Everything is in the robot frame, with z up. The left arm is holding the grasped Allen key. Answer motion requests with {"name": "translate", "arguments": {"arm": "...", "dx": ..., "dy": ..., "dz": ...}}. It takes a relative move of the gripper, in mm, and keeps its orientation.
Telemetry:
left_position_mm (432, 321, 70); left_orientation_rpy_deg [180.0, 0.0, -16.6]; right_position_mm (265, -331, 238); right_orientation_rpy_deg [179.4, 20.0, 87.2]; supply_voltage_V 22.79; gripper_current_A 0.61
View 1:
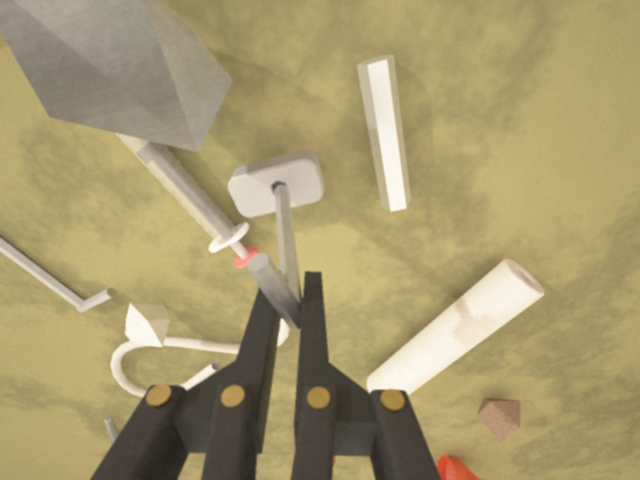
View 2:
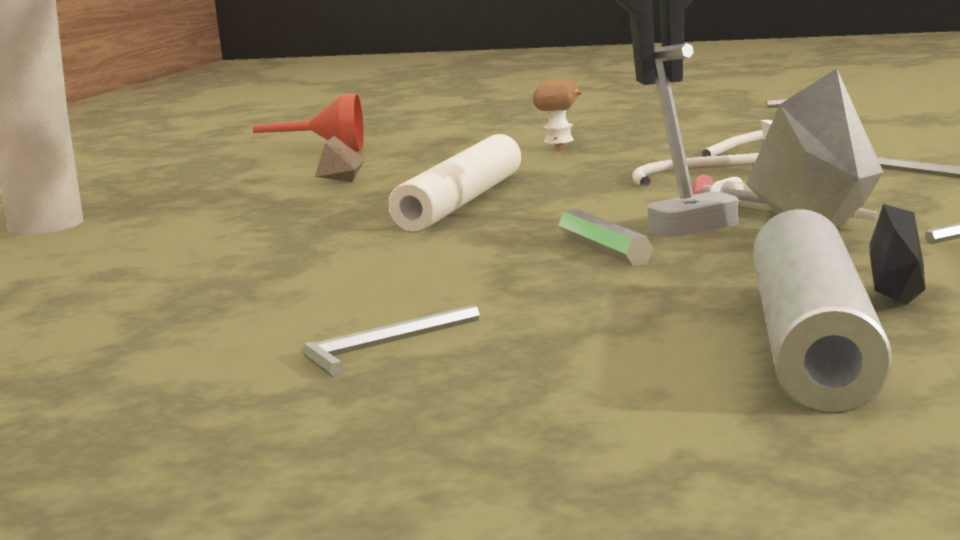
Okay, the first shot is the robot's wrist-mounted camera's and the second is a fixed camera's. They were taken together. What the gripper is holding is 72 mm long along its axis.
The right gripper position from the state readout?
(265, -331, 238)
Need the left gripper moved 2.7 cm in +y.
{"name": "translate", "arguments": {"arm": "left", "dx": 0, "dy": 27, "dz": 0}}
